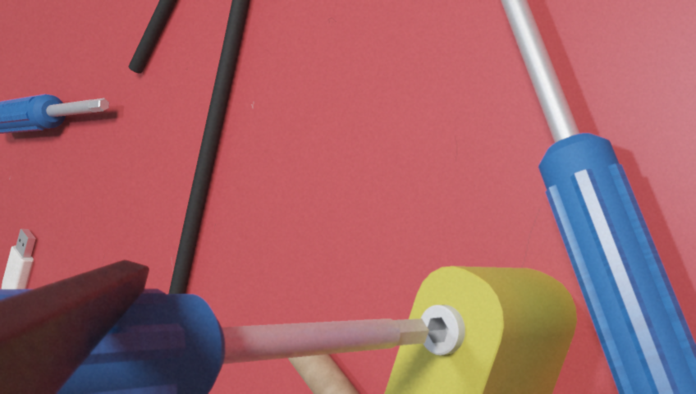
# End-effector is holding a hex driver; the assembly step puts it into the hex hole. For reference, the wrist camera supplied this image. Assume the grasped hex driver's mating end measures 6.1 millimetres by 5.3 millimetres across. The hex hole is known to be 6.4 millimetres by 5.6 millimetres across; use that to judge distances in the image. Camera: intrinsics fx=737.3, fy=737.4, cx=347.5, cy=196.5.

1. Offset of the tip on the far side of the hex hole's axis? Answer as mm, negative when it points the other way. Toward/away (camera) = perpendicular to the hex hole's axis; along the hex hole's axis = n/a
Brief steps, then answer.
Tip at (419, 331), hex hole at (437, 330)
Gap along the axis ≈ 6.5 mm
Pushed straight in, it lands at (437, 330)
Its miss has a component of 0.1 px farther from the camera
Scale that way ≈ 3.55 px/mm
Offset = 0.1 / 3.55 = 0.0 mm
Answer: 0.0
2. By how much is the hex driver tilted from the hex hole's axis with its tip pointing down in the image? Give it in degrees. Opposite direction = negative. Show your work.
Tip at (419, 331)
50 mm back along its center line: (234, 344)
If it were straight, that would be at (233, 345)
The difference has a component of 0.4 px up in the image
At about 6.0 px/mm, that's 0.4 / 6.0 = 0.1 mm
Its rear end leans asin(0.1 / 50) = 0° that way
Answer: 0
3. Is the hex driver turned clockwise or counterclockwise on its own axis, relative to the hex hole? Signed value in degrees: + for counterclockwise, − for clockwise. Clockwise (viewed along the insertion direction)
0
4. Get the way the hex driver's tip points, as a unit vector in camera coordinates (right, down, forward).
[0.70, 0.08, 0.71]
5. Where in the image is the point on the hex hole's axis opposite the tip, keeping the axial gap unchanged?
(419, 331)
